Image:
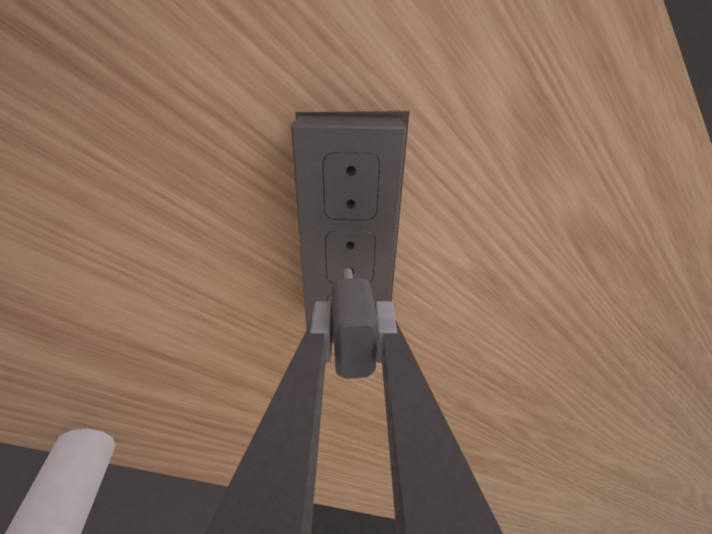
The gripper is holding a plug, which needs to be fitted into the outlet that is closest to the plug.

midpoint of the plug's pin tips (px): (347, 284)
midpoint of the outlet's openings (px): (350, 258)
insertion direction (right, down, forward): [0.00, -0.53, 0.85]
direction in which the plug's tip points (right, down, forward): [-0.09, -0.58, 0.81]
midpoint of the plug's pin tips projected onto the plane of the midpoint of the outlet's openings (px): (348, 258)

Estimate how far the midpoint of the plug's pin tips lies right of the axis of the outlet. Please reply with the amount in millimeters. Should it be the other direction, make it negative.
-1.0

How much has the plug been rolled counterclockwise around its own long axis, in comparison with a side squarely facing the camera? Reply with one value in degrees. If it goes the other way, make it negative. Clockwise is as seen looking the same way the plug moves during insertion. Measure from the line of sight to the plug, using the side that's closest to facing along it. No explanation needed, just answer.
-5

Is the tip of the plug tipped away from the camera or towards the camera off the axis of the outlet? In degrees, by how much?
towards, 3°

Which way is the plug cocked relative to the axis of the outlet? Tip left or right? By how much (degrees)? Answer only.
left, 5°
